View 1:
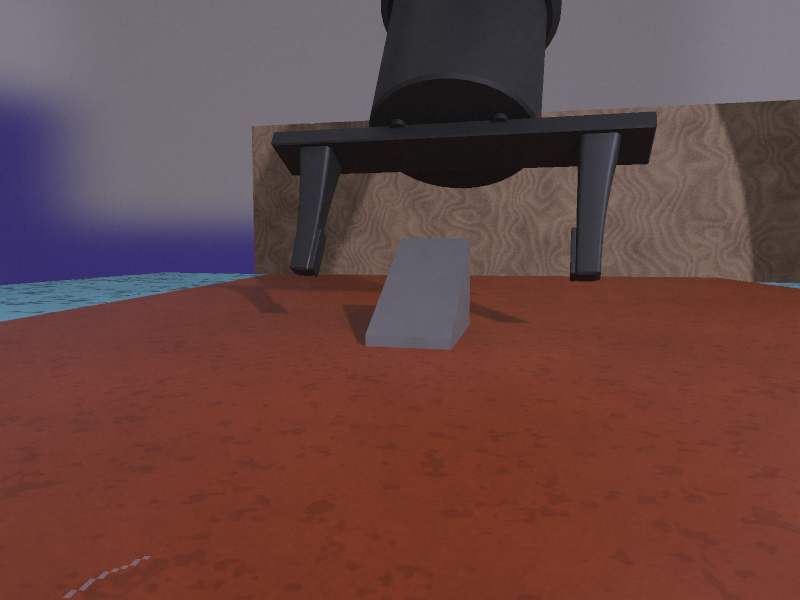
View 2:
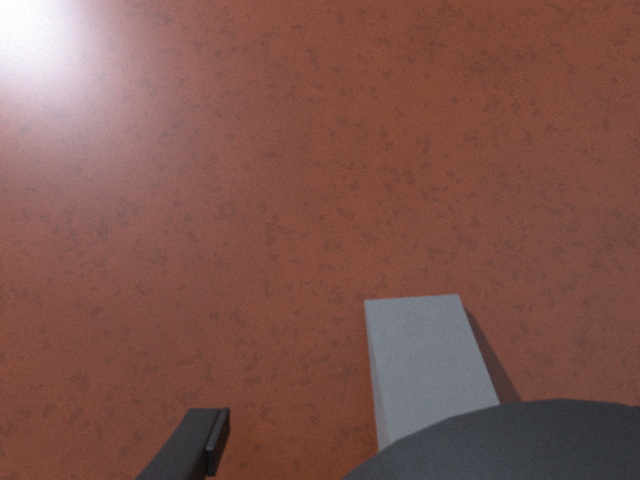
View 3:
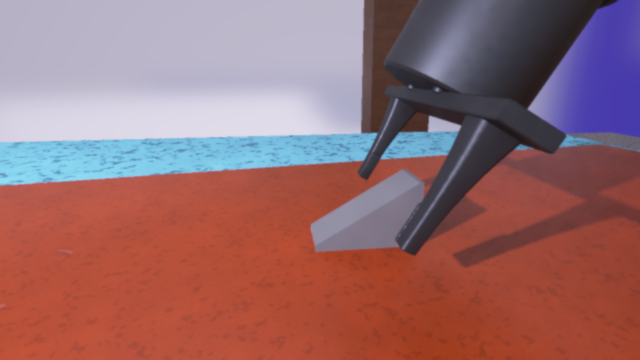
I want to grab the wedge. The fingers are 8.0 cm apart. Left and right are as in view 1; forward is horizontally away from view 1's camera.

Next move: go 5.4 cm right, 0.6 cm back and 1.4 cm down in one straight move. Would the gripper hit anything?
Yes
